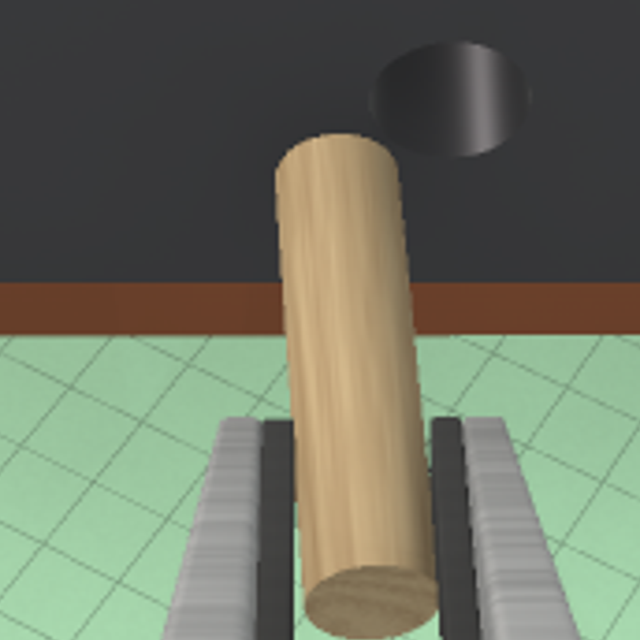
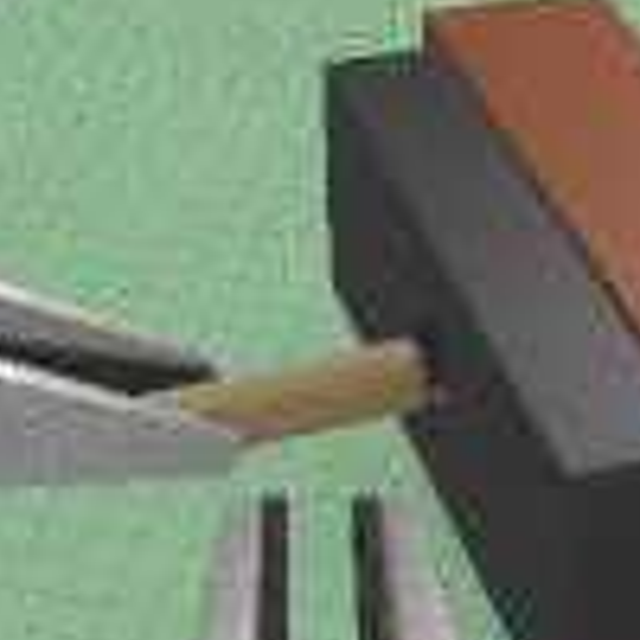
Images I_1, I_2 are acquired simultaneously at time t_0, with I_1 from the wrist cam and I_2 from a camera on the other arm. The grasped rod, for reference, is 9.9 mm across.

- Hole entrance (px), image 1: [450, 101]
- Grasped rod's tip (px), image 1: [336, 177]
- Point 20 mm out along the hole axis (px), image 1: [459, 299]
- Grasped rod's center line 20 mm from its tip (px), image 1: [353, 372]
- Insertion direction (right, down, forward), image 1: [-0.03, -0.84, 0.55]
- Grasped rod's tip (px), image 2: [412, 374]
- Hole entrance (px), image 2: [434, 361]
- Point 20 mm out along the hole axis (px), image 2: [288, 387]
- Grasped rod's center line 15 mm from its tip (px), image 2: [308, 397]
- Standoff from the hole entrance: 0.4 mm
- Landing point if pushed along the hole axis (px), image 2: [415, 373]
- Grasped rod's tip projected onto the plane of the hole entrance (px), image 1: [336, 173]
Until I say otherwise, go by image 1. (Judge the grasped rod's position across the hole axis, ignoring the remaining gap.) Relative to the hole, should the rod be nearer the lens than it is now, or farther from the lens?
Nearer
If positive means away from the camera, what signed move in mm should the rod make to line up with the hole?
-7.8 mm
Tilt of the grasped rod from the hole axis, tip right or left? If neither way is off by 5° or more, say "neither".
neither
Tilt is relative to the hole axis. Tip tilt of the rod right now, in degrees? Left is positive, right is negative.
+3°
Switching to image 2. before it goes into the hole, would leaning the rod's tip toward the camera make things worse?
no
